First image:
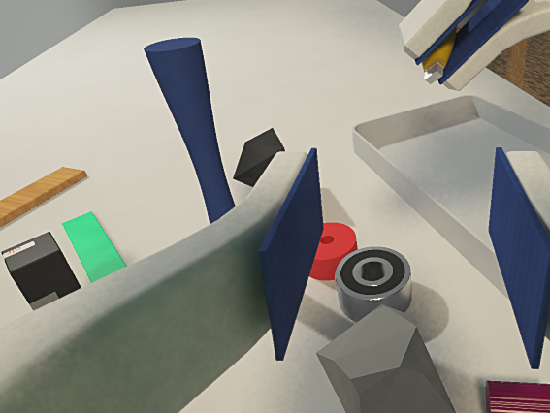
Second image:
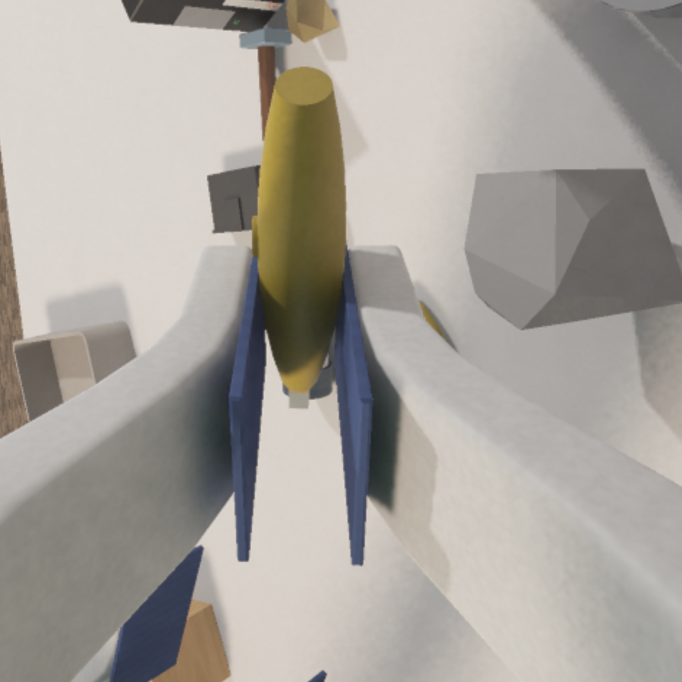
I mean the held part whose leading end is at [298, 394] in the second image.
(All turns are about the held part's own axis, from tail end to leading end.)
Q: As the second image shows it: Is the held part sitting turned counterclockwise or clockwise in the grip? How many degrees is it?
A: 0°
